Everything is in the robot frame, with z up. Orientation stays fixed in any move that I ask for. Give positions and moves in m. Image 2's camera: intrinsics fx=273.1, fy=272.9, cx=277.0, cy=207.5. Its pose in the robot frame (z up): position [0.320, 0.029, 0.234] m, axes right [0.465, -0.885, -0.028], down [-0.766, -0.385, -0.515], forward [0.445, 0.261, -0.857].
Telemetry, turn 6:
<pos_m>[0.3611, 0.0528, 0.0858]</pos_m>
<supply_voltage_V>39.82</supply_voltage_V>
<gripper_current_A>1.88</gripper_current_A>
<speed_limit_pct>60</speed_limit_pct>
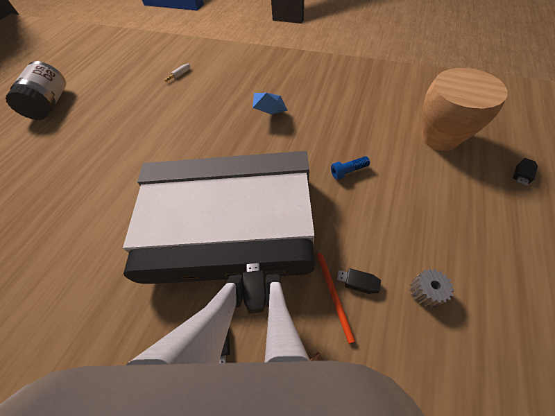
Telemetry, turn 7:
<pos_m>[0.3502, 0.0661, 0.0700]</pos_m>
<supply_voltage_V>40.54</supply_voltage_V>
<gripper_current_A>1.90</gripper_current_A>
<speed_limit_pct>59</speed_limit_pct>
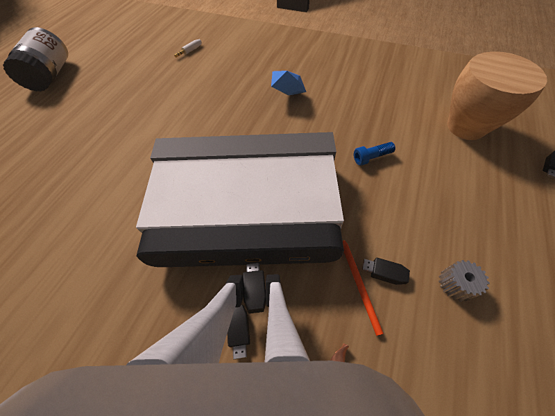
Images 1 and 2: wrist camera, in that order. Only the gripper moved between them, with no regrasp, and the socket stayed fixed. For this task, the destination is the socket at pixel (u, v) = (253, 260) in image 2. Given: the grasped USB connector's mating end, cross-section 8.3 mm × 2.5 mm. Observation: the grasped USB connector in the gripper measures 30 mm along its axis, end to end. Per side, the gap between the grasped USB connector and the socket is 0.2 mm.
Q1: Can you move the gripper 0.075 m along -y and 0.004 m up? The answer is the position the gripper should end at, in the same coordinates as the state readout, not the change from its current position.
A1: [0.3502, -0.0089, 0.0740]
